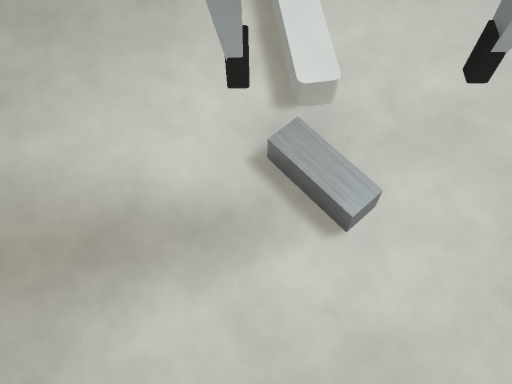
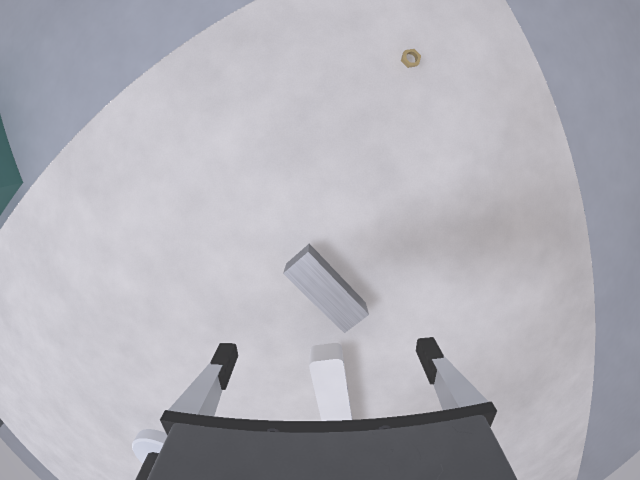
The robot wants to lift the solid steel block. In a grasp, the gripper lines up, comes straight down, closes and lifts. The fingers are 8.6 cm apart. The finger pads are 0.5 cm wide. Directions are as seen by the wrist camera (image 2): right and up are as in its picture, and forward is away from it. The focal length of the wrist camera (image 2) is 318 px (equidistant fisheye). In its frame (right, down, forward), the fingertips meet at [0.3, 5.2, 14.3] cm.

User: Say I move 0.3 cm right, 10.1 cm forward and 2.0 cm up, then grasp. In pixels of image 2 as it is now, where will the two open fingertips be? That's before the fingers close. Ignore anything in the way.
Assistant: [272, 282] and [382, 279]

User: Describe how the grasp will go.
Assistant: It's held firmly, and lifts cleanly.

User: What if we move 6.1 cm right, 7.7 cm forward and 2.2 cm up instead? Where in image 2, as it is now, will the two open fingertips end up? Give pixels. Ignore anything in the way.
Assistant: [349, 284] and [463, 278]

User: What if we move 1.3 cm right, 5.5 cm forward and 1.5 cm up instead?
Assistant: [277, 300] and [411, 295]

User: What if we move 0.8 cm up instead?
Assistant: [236, 335] and [416, 330]

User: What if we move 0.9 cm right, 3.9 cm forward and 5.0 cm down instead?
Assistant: [271, 402] and [405, 397]
